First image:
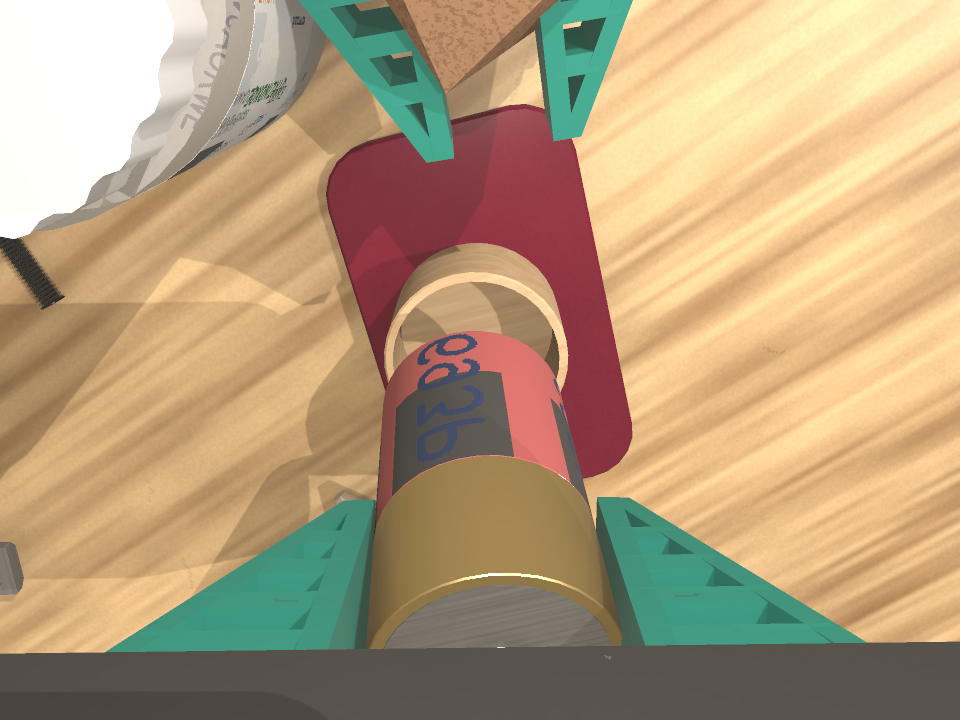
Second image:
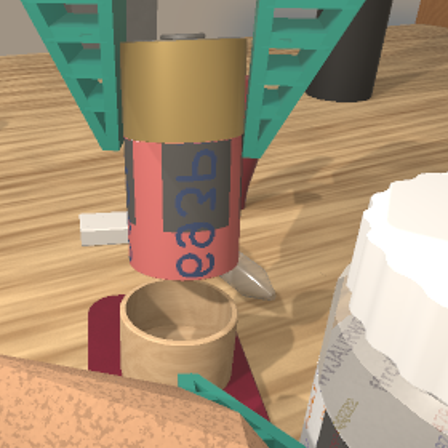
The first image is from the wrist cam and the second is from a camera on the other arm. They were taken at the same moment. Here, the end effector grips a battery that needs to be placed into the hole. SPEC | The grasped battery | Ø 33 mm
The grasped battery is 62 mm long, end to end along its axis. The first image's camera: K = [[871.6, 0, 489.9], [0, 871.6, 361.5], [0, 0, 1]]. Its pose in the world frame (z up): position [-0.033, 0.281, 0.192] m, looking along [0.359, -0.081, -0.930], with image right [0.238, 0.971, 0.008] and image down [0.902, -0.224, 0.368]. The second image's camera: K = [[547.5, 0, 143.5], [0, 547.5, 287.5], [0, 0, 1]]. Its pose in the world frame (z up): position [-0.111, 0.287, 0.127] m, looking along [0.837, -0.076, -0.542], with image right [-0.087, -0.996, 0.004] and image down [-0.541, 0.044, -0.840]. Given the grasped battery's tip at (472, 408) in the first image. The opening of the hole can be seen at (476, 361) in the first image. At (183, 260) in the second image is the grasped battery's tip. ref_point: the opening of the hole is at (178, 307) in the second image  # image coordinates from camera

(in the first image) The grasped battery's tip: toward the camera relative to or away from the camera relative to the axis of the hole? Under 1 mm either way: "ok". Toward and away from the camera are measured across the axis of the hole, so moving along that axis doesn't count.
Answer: away
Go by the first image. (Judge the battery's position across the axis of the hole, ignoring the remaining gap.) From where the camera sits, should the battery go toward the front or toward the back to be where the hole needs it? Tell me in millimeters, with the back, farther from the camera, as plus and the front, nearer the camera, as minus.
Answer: -3 mm
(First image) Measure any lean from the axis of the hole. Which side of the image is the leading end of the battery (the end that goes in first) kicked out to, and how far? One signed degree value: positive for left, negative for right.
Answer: 4°
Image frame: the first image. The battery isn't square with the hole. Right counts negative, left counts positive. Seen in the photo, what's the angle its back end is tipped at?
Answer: -4°
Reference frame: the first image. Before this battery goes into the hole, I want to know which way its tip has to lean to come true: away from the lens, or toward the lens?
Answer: Away from the lens
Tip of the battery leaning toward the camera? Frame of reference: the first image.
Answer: Yes
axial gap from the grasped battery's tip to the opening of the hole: 15 mm
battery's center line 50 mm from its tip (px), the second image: (182, 84)
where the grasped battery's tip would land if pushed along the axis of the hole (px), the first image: (473, 376)
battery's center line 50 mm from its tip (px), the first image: (490, 608)
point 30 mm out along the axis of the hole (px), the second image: (182, 221)
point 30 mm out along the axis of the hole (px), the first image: (474, 427)
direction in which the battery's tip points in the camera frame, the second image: [0.03, 0.91, 0.41]
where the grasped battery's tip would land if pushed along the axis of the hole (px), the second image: (181, 302)
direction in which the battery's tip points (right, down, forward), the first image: [-0.07, -0.50, 0.86]
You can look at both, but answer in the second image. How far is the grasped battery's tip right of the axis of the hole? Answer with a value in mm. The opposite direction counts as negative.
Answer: +1
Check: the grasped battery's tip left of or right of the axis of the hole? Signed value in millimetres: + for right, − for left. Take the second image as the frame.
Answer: +1
